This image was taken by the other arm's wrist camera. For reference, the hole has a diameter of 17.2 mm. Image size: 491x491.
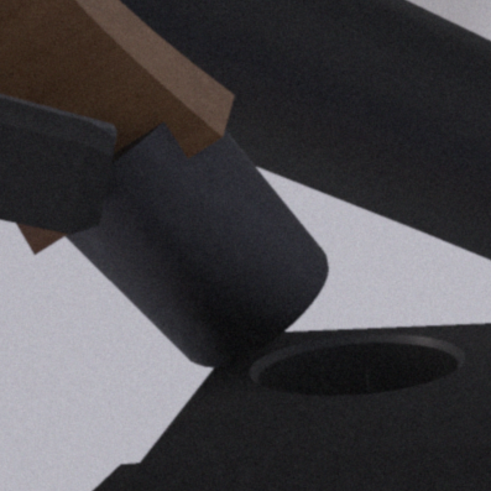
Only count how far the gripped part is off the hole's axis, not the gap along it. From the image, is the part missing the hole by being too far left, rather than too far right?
Yes
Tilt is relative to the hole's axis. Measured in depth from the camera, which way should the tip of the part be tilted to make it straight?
Toward the camera
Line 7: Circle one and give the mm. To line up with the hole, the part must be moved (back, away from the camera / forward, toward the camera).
Forward, toward the camera, 5.0 mm
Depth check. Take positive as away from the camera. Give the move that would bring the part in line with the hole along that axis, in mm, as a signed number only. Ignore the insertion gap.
-5.0
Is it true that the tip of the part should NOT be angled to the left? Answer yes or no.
no
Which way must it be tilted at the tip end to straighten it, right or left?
left
